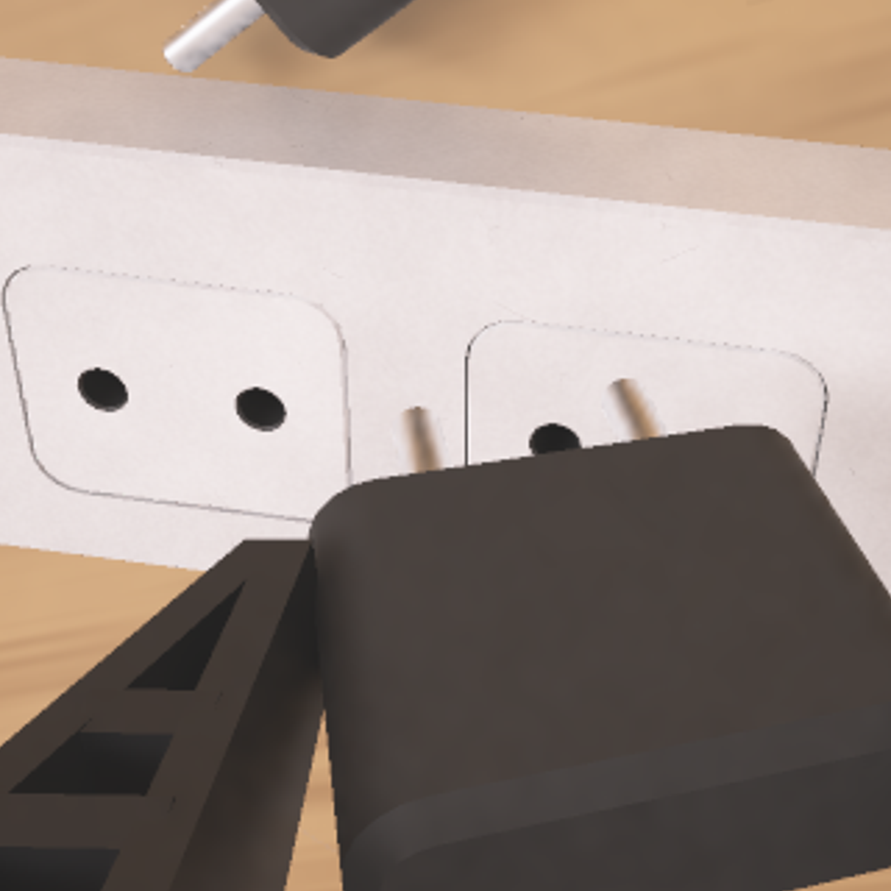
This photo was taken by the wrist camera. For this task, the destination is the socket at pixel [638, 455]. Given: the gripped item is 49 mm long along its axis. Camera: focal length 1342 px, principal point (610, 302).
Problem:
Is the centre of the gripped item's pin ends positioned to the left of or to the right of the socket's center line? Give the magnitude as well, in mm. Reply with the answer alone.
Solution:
Left, 12.5 mm

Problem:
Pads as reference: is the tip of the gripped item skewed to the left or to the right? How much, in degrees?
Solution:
Left, 16 deg

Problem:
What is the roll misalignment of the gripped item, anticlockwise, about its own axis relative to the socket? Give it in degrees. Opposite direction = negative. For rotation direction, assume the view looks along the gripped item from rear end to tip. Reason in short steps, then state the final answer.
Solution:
Across its tip, its midline runs from (392, 427) to (644, 392)
Matched to the socket, that would run from (391, 421) to (643, 398)
So it's rolled about 3° anticlockwise
Answer: 3

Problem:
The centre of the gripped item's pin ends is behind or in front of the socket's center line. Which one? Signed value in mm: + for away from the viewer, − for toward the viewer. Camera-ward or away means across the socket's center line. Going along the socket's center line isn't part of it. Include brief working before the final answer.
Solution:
Tip at (520, 409), socket at (638, 455)
Gap along the axis ≈ 24.2 mm
Pushed straight in, it lands at (561, 281)
Its miss has a component of 152.3 px toward the viewer
Scale that way ≈ 7.61 px/mm
Offset = 152.3 / 7.61 = 20.0 mm
Answer: -20.0

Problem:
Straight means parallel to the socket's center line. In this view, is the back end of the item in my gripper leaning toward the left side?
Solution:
No

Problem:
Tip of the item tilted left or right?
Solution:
Left

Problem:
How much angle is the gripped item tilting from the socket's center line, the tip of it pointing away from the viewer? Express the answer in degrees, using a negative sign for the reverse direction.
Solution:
5

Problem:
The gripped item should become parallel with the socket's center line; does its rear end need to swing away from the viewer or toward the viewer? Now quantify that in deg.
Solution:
Away, 5 deg

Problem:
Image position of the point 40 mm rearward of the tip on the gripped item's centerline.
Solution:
(642, 743)

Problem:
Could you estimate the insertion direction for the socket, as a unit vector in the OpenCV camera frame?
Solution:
[0.12, -0.49, 0.86]

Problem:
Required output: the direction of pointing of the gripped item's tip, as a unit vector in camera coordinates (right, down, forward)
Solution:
[-0.25, -0.48, 0.84]

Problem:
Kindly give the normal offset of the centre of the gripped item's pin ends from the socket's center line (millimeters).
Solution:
23.6 mm
